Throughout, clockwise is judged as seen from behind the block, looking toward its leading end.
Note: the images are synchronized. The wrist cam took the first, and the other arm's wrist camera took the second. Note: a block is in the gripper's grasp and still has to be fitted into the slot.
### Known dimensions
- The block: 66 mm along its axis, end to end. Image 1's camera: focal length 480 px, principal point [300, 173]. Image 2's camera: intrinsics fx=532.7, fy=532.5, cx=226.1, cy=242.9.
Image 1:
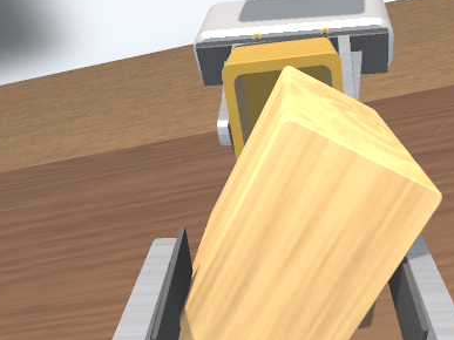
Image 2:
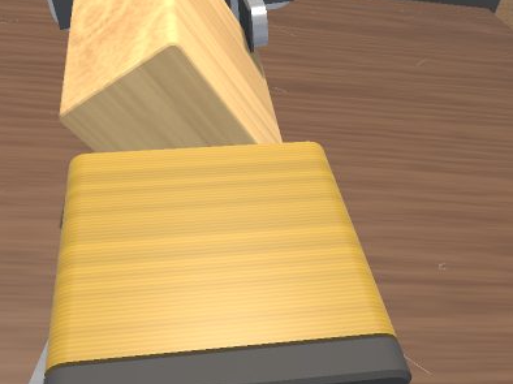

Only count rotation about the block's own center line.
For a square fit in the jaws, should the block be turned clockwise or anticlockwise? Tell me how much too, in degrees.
28° anticlockwise
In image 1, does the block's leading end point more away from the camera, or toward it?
away
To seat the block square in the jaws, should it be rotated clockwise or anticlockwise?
anticlockwise
